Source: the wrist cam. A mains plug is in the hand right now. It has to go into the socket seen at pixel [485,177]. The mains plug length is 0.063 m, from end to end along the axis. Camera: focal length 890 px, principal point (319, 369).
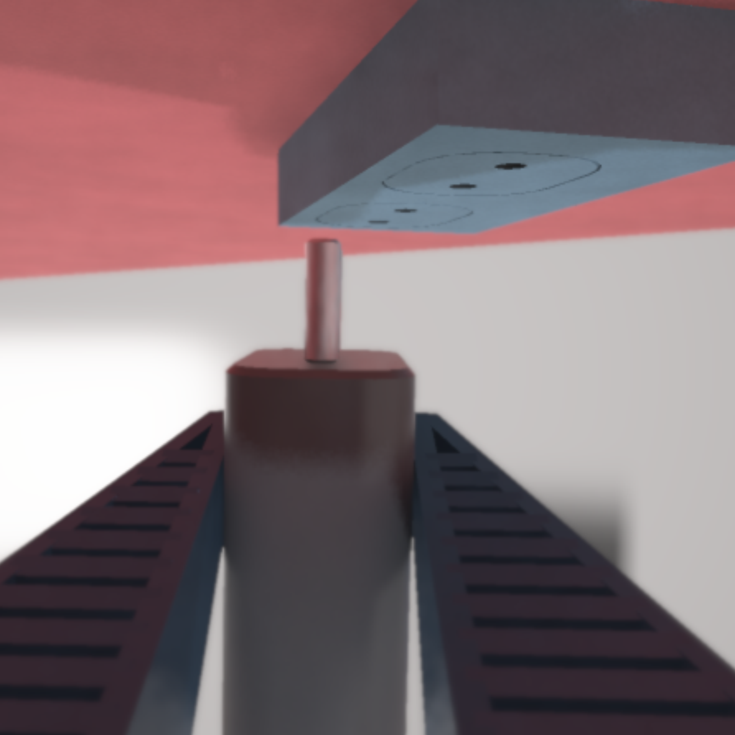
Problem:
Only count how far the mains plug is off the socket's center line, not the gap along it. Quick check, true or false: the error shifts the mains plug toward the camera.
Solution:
True
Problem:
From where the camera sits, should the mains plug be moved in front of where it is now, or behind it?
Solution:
behind
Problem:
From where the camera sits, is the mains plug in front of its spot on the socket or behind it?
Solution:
in front
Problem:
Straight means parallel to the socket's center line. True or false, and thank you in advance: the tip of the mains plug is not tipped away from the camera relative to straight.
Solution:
True
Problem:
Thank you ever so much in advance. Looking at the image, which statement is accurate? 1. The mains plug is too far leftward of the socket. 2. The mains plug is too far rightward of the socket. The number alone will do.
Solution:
1
